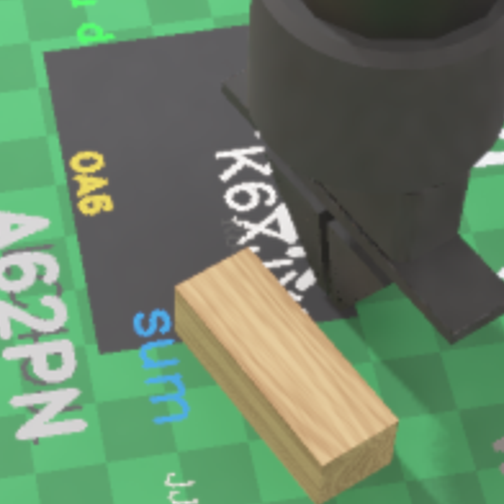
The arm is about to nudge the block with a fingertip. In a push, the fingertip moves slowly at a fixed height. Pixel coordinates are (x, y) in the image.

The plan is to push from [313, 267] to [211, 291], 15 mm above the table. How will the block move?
It slides, and turns counterclockwise by about 30° (seen from above).
